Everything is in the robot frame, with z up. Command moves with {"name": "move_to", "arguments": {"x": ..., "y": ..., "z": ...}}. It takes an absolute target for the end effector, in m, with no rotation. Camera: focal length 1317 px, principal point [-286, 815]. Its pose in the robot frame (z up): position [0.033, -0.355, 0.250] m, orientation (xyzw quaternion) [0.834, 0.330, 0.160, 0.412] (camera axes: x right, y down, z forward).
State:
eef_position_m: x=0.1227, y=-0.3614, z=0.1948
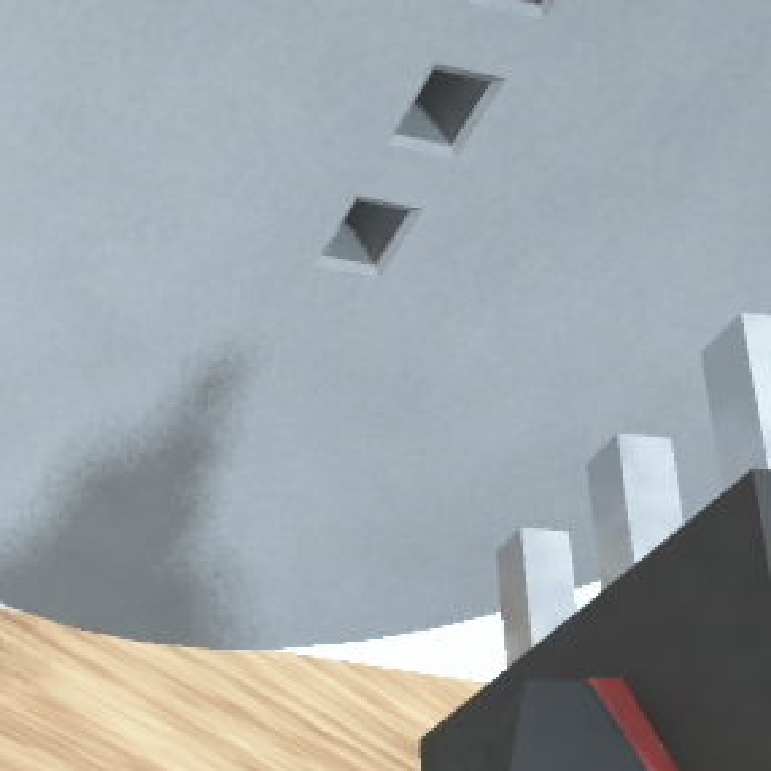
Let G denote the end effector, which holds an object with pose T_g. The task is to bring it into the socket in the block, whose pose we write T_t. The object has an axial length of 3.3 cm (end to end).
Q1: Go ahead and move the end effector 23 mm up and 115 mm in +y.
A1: {"name": "move_to", "arguments": {"x": 0.1227, "y": -0.2464, "z": 0.2178}}
